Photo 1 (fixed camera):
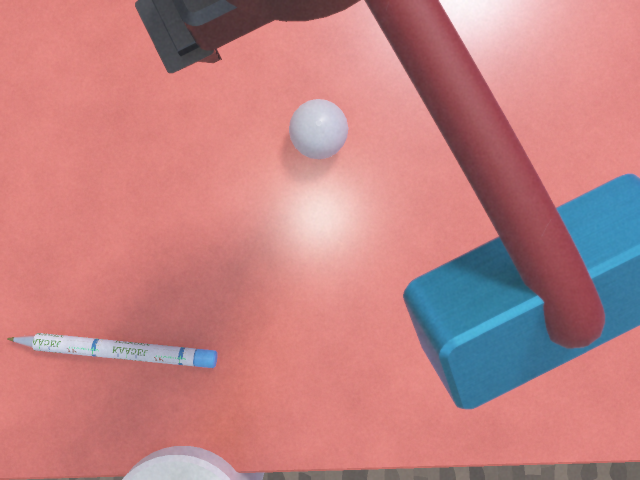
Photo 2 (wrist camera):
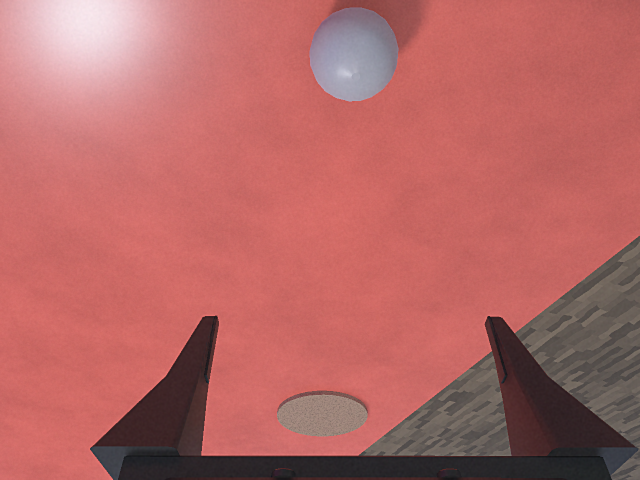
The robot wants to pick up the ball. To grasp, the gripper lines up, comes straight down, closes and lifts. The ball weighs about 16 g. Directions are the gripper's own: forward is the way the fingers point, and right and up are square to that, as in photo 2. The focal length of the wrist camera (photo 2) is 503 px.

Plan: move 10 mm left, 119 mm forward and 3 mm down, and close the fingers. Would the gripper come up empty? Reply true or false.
true

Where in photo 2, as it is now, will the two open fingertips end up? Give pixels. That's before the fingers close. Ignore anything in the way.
(233, 113) and (401, 114)

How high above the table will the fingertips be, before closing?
17 mm
